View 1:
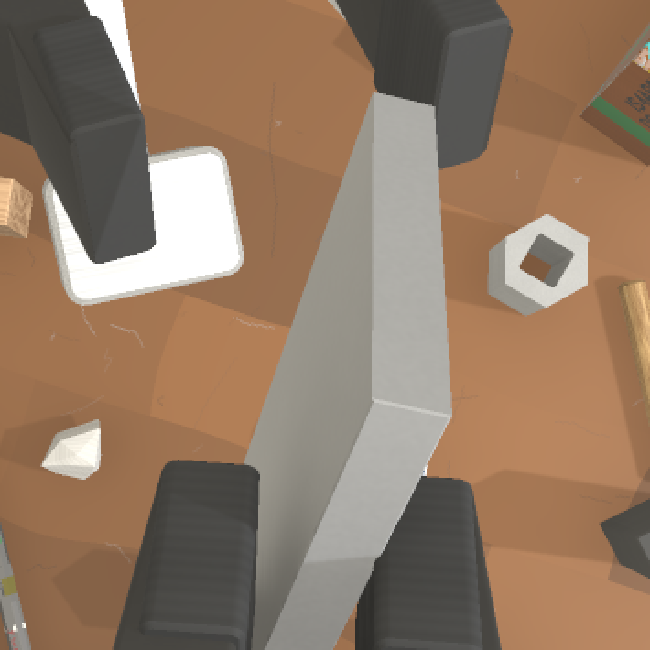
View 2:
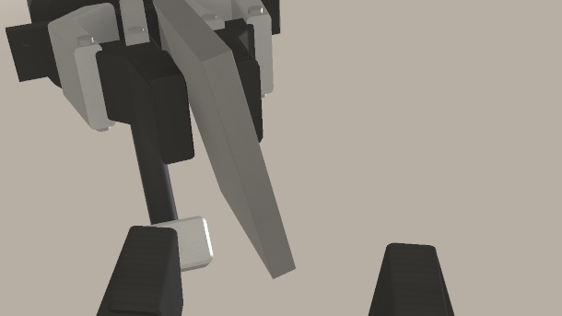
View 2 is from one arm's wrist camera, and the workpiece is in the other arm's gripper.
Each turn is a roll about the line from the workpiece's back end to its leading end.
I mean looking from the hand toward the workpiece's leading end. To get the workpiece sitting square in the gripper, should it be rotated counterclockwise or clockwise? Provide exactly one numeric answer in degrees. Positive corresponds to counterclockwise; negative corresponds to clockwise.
12.0
